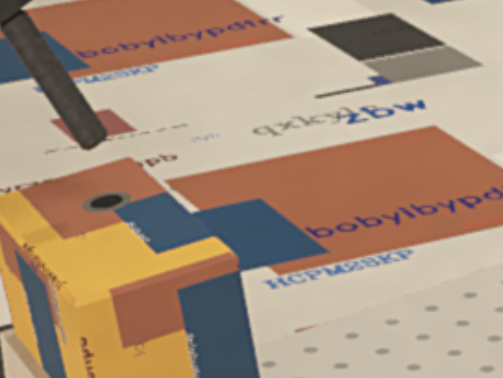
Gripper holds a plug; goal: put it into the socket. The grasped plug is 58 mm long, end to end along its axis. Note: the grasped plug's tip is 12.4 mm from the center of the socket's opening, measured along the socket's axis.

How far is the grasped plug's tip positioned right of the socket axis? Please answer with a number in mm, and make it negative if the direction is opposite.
0.6
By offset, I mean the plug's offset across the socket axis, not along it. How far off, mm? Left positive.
-0.6 mm
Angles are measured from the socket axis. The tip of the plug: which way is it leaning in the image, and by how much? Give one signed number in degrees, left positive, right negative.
-23°
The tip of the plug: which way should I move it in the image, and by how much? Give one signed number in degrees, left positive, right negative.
23°
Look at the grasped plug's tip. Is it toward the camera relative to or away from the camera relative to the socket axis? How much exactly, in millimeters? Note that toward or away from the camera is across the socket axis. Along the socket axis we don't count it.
0.4 mm toward
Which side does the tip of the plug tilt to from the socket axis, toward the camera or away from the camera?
toward
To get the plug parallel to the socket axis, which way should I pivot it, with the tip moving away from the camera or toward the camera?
away
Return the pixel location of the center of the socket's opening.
[106, 201]
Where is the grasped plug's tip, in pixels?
[97, 144]
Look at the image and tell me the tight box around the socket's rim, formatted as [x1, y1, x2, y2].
[90, 194, 123, 209]
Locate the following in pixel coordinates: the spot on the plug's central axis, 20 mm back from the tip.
[39, 58]
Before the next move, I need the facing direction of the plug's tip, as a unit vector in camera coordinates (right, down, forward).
[0.54, 0.78, 0.31]
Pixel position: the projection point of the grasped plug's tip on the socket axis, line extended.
[94, 144]
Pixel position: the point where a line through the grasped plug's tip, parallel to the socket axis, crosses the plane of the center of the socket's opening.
[109, 202]
